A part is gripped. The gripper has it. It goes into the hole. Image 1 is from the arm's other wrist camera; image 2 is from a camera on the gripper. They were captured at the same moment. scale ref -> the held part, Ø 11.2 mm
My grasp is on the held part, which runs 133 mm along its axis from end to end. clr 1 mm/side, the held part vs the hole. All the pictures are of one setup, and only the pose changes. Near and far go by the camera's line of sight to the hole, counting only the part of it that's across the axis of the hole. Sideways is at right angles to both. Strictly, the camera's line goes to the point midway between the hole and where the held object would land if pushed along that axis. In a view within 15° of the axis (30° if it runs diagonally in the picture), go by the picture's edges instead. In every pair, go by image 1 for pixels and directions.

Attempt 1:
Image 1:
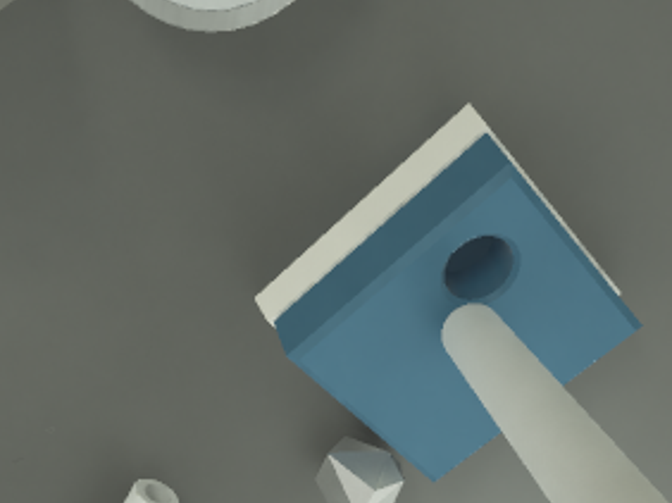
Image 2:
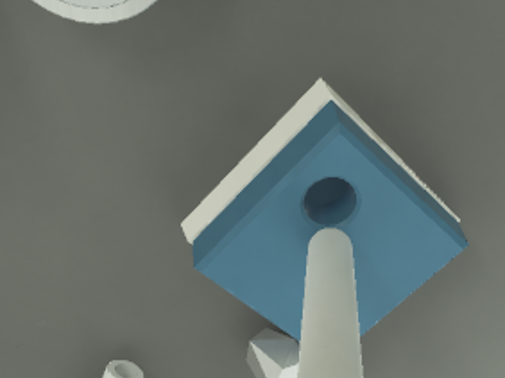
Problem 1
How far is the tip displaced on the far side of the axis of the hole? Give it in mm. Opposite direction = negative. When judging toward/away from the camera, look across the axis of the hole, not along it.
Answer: 8.9

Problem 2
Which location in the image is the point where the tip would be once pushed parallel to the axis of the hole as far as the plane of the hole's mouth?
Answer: (466, 325)

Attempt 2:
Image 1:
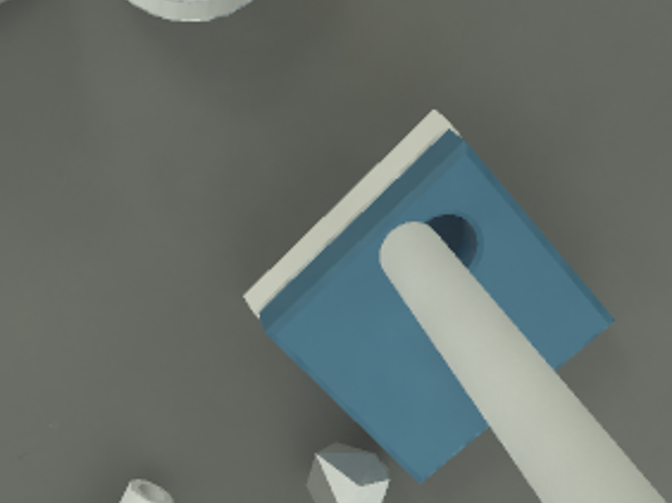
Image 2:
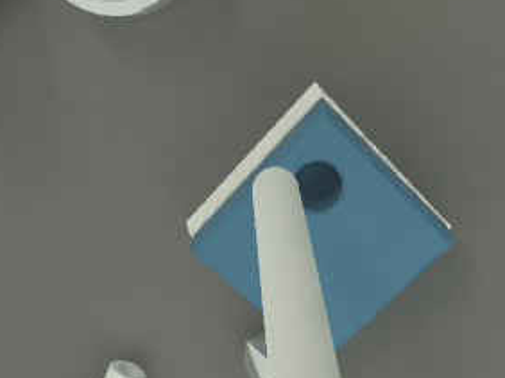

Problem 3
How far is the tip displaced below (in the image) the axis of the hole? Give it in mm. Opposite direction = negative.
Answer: -3.7

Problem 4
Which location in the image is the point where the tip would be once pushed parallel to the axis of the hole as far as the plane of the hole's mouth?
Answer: (393, 231)
